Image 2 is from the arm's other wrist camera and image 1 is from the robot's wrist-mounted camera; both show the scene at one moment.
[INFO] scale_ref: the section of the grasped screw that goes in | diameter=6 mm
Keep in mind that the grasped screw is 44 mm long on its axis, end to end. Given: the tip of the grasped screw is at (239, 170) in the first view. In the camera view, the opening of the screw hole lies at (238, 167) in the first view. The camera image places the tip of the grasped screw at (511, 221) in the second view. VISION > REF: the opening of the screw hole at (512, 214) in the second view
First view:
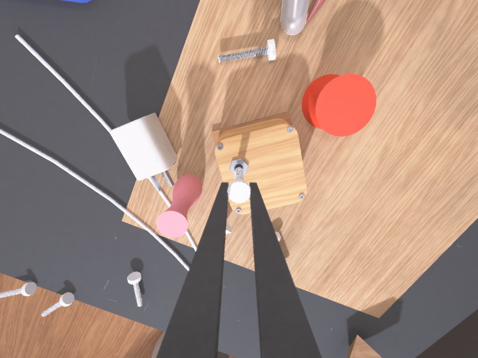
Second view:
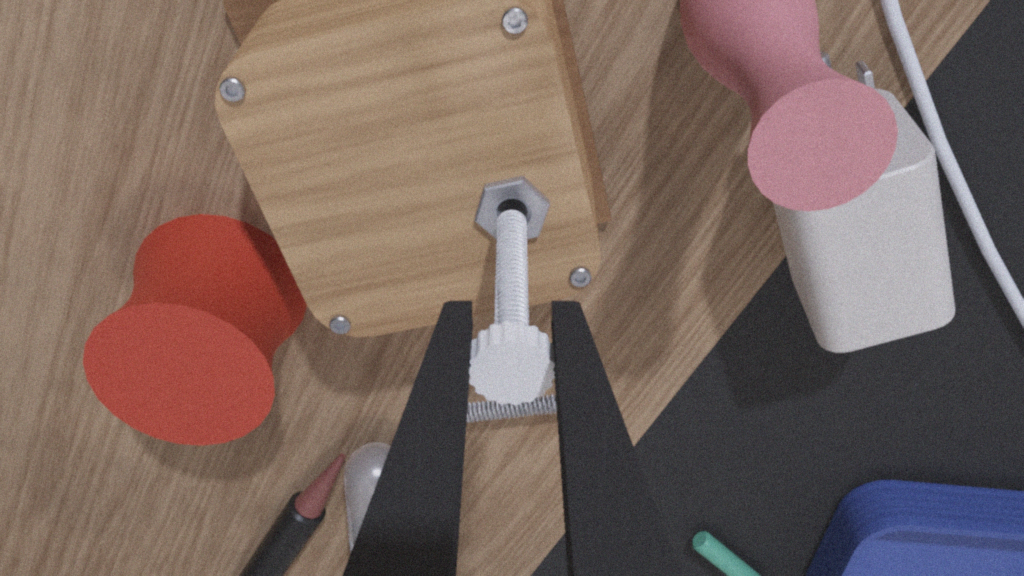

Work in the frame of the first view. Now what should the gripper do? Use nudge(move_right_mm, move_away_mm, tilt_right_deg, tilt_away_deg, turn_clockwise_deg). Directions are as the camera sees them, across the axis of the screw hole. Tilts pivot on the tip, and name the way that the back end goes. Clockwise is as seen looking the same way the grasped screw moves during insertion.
nudge(0.0, -0.8, 1, 2, 0)
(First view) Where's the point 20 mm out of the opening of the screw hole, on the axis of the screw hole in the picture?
(239, 177)
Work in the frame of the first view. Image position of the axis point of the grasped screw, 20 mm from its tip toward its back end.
(239, 179)
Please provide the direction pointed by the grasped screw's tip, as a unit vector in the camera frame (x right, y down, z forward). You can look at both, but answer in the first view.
[0.00, -0.34, 0.94]
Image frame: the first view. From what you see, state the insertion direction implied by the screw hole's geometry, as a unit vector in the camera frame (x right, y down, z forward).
[-0.01, -0.37, 0.93]
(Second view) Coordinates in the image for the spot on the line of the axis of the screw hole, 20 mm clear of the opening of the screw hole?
(510, 269)
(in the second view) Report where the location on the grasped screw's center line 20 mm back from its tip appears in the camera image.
(511, 282)
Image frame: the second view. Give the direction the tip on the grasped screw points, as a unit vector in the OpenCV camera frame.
[0.00, -0.62, 0.79]
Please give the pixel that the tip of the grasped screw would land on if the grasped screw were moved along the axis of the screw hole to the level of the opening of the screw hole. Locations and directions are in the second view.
(512, 210)
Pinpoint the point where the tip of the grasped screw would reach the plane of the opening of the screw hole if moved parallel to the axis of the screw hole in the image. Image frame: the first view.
(238, 168)
